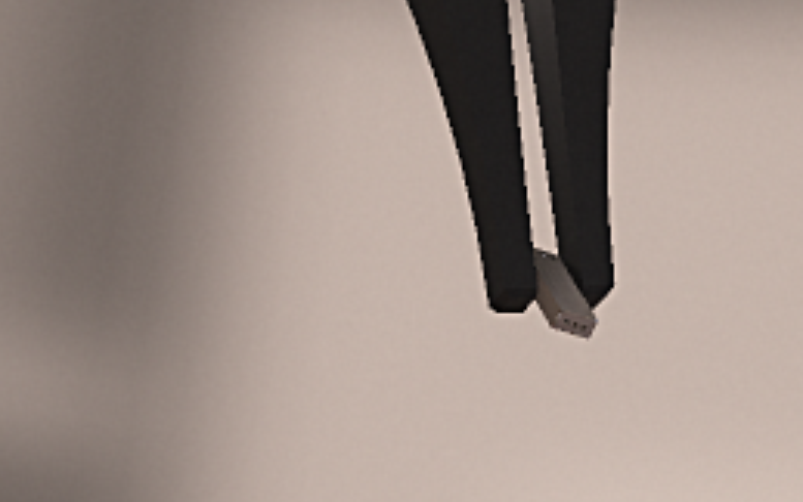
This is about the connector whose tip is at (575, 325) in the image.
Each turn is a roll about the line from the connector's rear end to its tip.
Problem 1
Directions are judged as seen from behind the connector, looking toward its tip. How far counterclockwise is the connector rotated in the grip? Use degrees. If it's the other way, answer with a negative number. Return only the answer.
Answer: 21
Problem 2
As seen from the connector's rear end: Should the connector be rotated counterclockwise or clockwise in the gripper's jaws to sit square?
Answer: clockwise
